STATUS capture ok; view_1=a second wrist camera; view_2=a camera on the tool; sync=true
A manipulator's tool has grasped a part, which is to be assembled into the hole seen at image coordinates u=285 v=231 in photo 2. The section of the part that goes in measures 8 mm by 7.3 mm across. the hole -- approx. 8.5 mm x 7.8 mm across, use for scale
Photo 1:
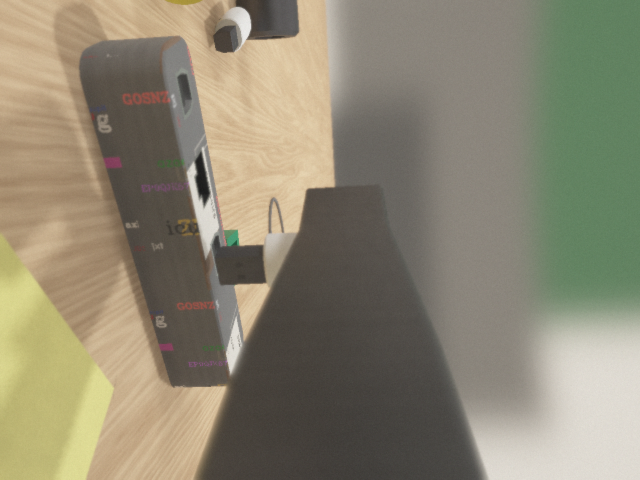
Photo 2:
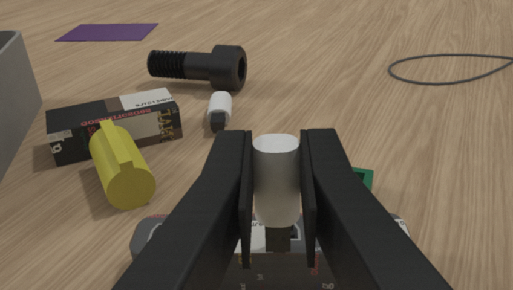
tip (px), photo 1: (219, 263)
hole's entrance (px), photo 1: (217, 251)
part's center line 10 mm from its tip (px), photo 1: (259, 261)
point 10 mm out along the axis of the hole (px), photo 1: (254, 249)
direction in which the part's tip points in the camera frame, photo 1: [-1.00, 0.04, 0.06]
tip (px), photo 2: (278, 244)
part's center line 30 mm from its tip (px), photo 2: (276, 168)
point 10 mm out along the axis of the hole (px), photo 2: (285, 208)
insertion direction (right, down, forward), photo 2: [0.04, 0.86, 0.51]
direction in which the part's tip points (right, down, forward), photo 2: [0.04, 0.86, 0.51]
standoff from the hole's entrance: 3.2 mm
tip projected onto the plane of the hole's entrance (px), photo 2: (278, 251)
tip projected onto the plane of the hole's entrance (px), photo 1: (207, 264)
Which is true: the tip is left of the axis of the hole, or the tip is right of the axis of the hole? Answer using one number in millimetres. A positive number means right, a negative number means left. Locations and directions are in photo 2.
-2.6
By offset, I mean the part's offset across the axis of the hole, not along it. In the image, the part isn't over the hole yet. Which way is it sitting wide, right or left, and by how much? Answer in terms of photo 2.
Left, 2.6 mm
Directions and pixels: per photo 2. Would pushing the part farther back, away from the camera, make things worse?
No
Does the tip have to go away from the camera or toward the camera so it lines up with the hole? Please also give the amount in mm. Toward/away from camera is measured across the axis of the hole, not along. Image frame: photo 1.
away, 10.0 mm
